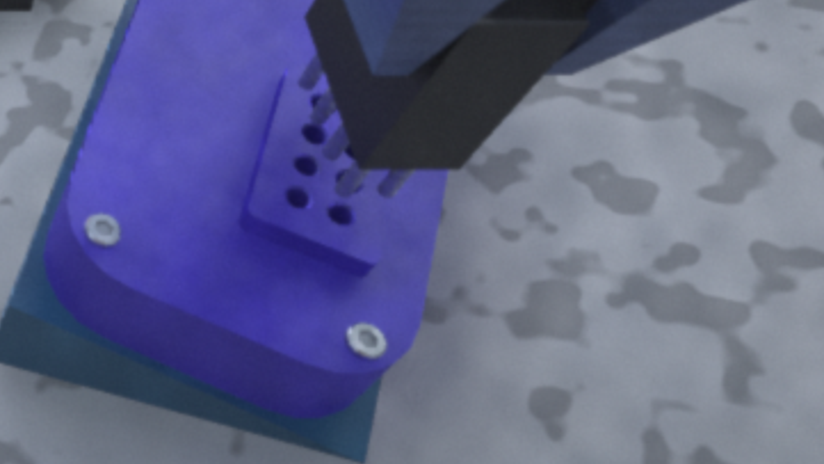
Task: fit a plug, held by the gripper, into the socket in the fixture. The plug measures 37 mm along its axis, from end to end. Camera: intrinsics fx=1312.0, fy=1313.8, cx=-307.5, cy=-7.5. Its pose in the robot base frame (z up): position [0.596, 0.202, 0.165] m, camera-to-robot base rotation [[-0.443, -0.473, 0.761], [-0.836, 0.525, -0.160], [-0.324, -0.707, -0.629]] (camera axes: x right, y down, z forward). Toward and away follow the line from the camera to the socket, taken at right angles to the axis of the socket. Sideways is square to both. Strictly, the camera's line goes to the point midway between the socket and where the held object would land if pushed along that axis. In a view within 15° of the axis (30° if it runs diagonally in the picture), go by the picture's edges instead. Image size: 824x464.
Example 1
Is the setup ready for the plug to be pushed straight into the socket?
Not yet. Twist the plug 27 deg clockwise, as seen from its tail end. Then guide it straight in.
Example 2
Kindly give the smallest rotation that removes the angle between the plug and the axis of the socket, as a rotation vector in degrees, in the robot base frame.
[0, 0, 0]
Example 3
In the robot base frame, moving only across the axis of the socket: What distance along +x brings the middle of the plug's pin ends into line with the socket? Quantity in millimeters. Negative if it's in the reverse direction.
-0.3
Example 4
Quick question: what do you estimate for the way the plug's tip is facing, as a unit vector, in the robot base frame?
[0.31, 0.20, -0.93]
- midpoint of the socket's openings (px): [332, 157]
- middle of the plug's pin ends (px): [344, 135]
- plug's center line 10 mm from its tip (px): [378, 89]
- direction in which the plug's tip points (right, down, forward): [0.00, 0.62, 0.79]
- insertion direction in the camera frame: [0.00, 0.62, 0.79]
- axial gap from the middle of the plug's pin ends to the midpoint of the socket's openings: 4.5 mm
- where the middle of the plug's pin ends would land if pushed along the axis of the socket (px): [330, 155]
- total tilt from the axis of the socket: 0 deg
